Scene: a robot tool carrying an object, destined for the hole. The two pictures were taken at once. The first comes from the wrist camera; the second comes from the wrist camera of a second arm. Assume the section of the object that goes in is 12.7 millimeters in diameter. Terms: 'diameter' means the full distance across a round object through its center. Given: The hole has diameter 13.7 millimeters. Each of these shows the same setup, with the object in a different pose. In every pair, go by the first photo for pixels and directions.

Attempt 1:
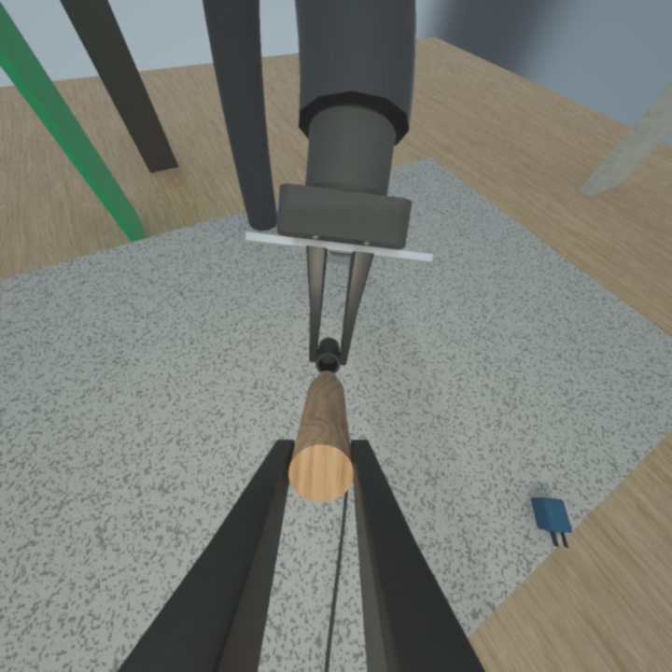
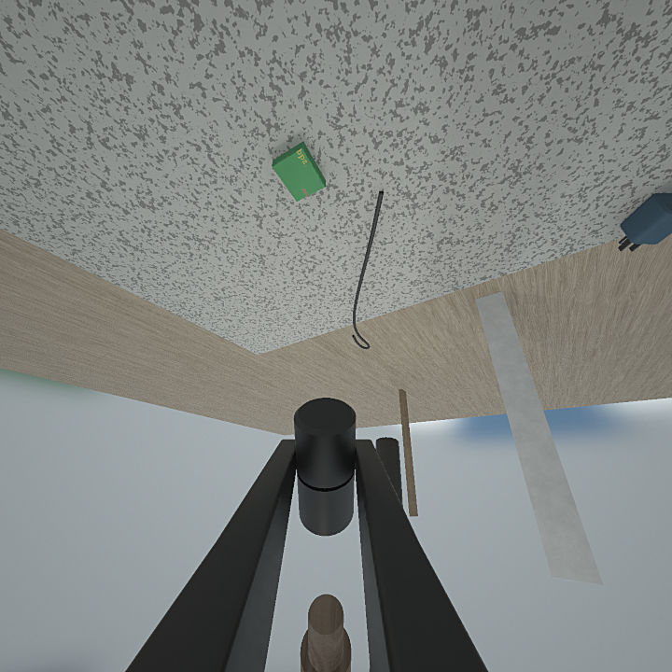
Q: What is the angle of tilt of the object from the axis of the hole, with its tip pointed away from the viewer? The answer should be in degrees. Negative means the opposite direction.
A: 7

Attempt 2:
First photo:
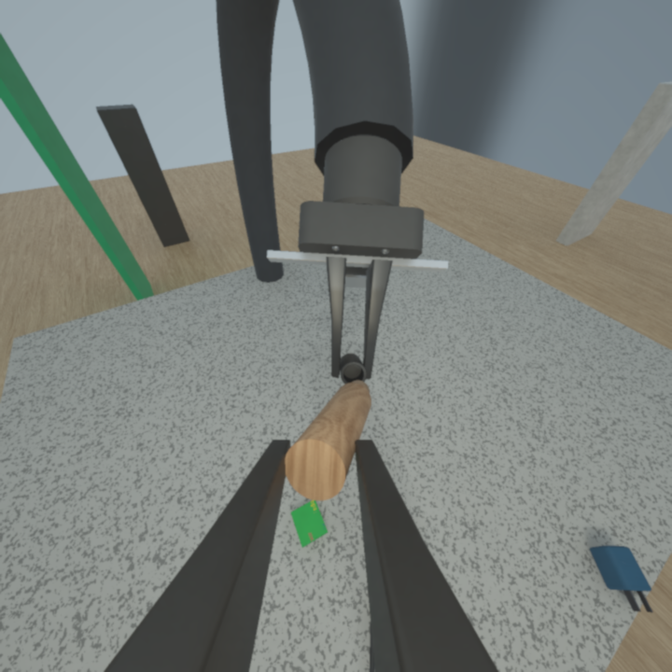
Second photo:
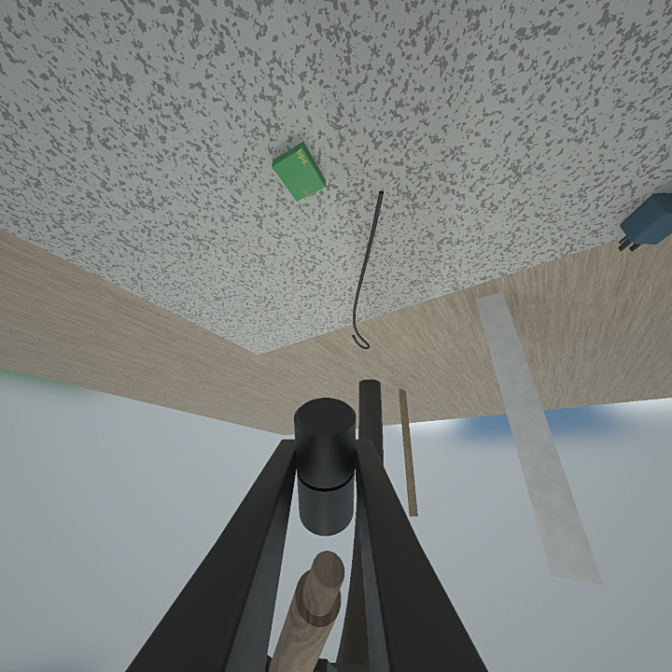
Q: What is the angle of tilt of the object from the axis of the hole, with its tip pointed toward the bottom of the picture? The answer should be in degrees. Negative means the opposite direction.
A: 0

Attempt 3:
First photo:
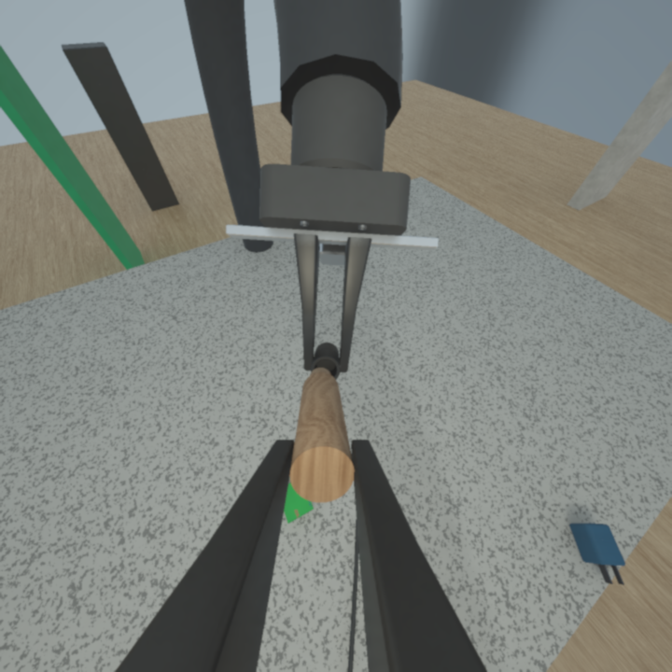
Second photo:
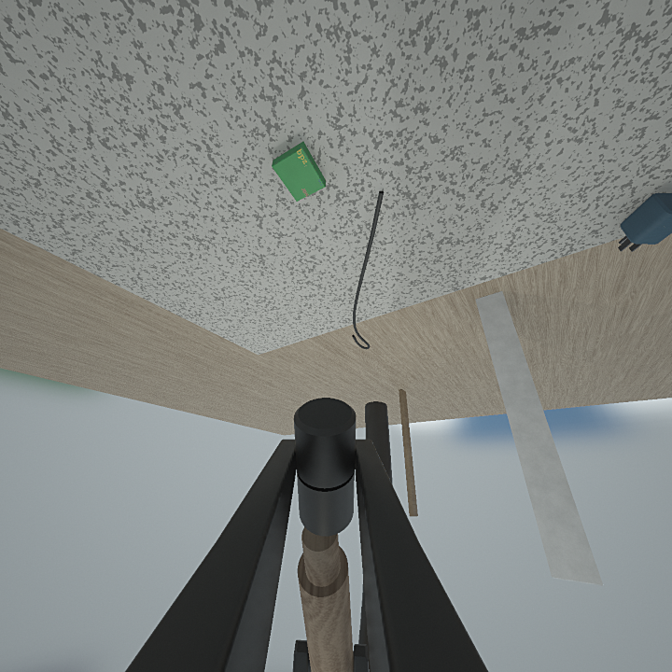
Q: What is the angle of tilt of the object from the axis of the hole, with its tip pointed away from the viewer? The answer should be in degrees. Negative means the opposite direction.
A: 0

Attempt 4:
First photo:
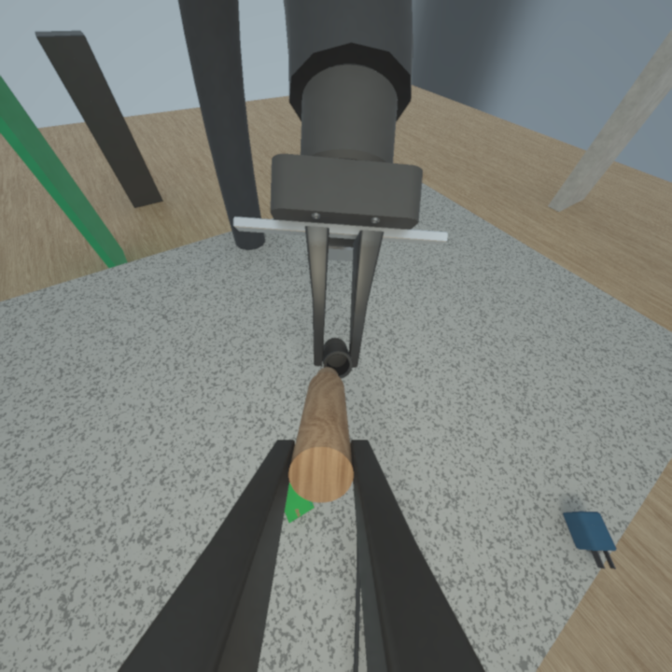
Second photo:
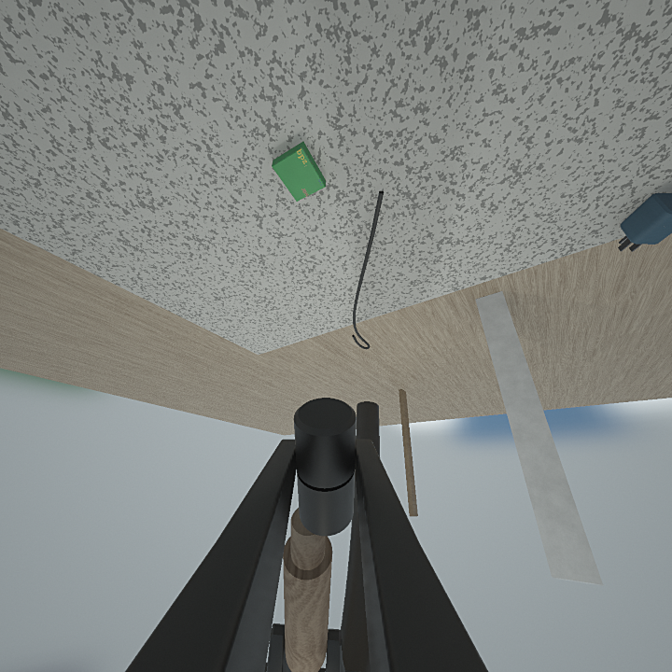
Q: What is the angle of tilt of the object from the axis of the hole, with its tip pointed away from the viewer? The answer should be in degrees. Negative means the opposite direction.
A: 0
